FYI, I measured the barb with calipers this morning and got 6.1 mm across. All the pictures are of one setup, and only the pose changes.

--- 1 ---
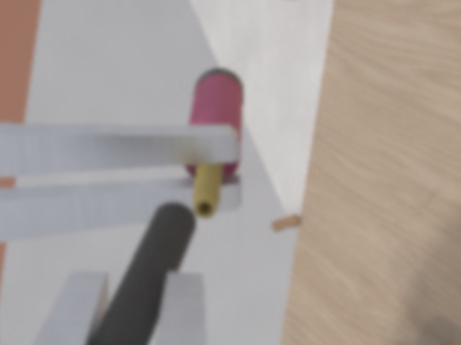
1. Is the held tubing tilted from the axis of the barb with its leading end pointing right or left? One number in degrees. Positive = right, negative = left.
7
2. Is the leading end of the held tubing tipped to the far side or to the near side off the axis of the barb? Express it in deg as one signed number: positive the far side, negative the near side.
-4
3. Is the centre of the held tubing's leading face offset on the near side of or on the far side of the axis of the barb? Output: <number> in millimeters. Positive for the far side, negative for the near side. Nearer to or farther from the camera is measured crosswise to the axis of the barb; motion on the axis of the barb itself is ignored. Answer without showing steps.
1
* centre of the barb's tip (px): [204, 208]

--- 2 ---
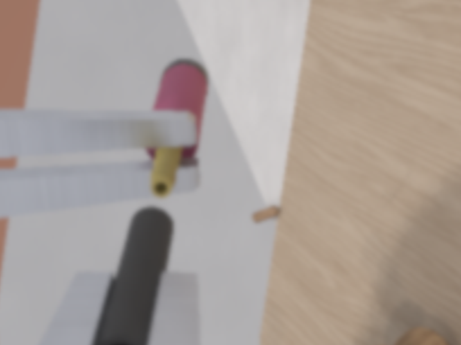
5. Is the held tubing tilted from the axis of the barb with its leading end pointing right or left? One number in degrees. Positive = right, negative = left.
0
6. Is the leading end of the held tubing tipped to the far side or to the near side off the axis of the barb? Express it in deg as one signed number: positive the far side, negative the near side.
0
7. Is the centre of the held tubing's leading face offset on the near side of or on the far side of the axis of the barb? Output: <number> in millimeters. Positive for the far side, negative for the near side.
0
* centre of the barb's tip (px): [160, 188]
